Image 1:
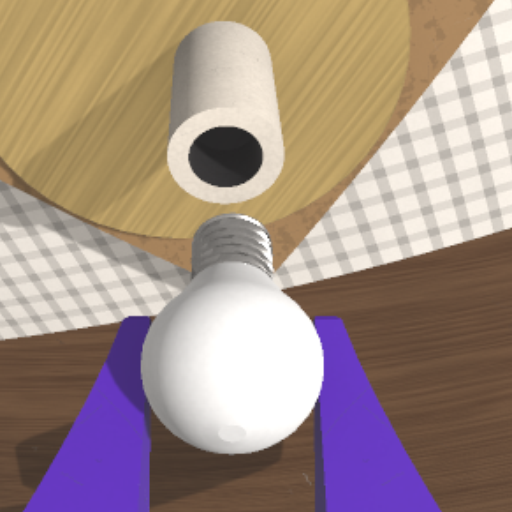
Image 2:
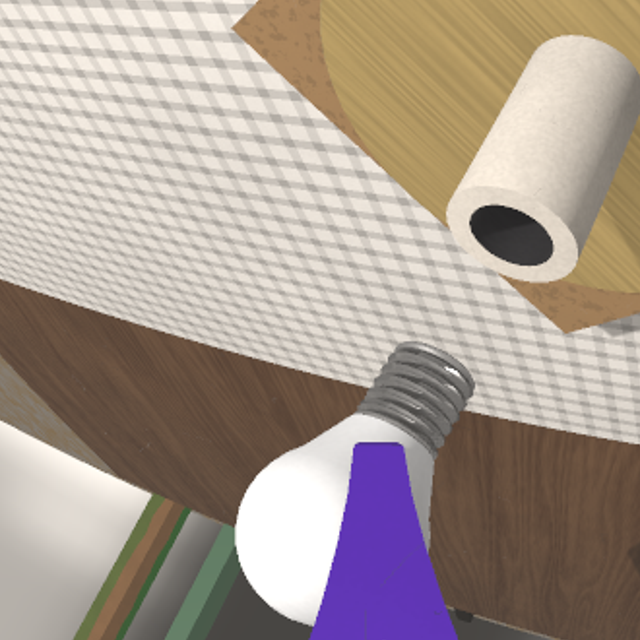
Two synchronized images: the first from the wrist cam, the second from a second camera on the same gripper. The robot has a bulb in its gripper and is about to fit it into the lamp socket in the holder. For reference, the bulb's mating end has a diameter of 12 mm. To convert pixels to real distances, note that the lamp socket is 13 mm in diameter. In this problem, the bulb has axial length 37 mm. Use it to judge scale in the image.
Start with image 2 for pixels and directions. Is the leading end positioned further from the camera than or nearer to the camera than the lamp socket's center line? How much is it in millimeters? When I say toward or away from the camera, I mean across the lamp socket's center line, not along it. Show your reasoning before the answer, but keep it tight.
Image 2: leading end at x=435, y=367, lamp socket at x=511, y=236
Image 1: leading end at x=232, y=242, lamp socket at x=225, y=157
Let g be the gap along the axis, d the offset away from image 2's camera, and s the offset to the right in image 2
s ≈ -0.7 mm
In image 2 it looks 19.4 mm out along the axis: 0.82 g + 0.57 d = 19.4
In image 1 it looks 0.5 mm across the axis (right is positive): -0.99 d - 0.12 s = 0.5
Solving: g = 24.0 mm, d = -0.4 mm
So: 0.4 mm nearer
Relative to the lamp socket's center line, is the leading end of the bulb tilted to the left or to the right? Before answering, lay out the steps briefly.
Leading end at x=435, y=367
30 mm back along its center line: x=314, y=563
If it were straight, that would be at x=323, y=566
The difference has a component of 8.7 px to the left
At about 8.65 px/mm, that's 8.7 / 8.65 = 1.0 mm
Its back end leans asin(1.0 / 30) = 2° that way, so its leading end points to the right
So: right
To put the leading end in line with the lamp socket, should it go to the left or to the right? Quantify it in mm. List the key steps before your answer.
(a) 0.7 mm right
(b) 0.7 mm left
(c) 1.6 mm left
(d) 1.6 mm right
Leading end at x=435, y=367, lamp socket at x=511, y=236
Gap along the axis ≈ 24.0 mm
Pushed straight in, it lands at x=507, y=232
Its miss has a component of 5.2 px to the left
Scale that way ≈ 6.98 px/mm
Offset = 5.2 / 6.98 = 0.7 mm
So: a
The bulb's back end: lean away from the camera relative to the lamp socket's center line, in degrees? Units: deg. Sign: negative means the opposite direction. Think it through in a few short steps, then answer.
If it were straight, the bulb would be seen about 64° from end-on
It's seen about 66° from end-on
Its back end leans 66 - 64 = 2° further from the camera, so its leading end points nearer to the camera
So: +2
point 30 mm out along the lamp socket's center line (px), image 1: x=230, y=272
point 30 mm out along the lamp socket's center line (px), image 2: x=420, y=408
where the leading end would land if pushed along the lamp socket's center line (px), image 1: x=228, y=153
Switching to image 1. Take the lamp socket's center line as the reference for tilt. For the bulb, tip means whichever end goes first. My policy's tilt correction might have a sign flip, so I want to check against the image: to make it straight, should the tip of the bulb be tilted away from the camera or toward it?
The tip should be tilted toward the camera.
